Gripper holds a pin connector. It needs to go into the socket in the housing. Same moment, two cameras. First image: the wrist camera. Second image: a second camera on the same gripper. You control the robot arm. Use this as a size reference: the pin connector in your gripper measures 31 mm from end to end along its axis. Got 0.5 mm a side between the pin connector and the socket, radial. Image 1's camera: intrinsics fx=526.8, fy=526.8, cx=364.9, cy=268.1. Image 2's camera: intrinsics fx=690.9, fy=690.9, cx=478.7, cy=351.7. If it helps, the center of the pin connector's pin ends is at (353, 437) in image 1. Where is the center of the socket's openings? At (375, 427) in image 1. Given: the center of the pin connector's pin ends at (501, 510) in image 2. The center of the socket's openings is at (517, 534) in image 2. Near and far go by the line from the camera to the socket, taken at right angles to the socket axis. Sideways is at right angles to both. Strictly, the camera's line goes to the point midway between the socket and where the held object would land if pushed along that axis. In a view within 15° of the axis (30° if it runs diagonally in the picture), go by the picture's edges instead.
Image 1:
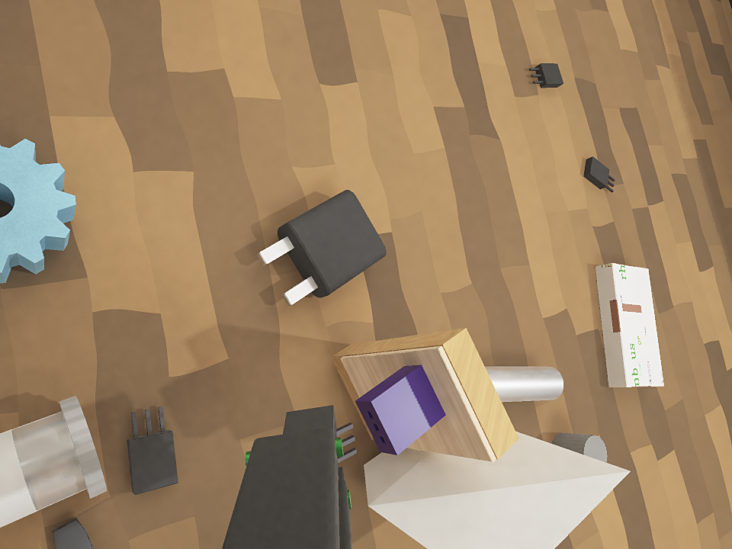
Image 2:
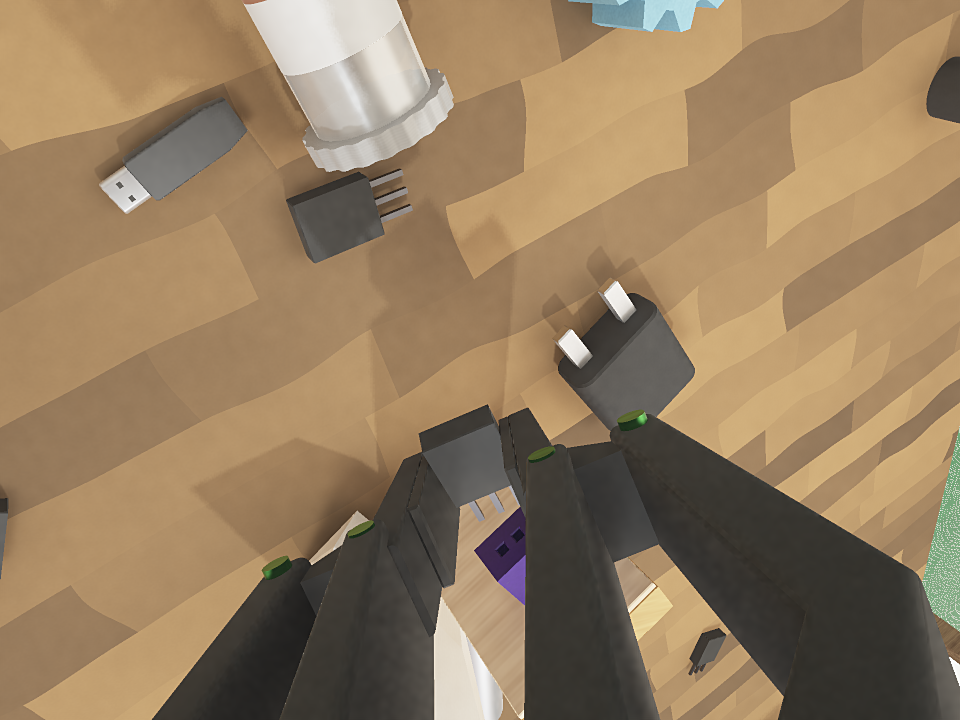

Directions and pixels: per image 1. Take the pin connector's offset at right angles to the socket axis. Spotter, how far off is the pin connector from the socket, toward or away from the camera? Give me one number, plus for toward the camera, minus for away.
-1.6 mm
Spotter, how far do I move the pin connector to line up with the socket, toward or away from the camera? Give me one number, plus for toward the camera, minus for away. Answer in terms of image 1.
+1.6 mm
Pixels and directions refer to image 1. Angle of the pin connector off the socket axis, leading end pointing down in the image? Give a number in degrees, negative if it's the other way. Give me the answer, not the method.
9.2
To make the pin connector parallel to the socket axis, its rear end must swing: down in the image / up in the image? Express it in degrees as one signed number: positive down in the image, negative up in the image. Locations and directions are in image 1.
9.2
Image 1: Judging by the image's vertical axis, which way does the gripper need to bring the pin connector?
Down
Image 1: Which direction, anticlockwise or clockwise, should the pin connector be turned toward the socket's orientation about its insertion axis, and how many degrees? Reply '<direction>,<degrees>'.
anticlockwise,18.8
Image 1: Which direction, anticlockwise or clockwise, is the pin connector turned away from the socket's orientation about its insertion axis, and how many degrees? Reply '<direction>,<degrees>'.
clockwise,18.8
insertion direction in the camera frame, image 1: [0.74, -0.40, 0.54]
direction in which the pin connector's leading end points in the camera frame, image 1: [0.81, -0.24, 0.54]
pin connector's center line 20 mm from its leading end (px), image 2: (472, 458)
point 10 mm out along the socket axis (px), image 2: (499, 516)
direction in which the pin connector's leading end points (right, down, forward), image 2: [0.34, 0.71, 0.62]
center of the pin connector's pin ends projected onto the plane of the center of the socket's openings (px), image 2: (516, 525)
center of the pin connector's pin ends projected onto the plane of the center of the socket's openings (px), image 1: (371, 424)
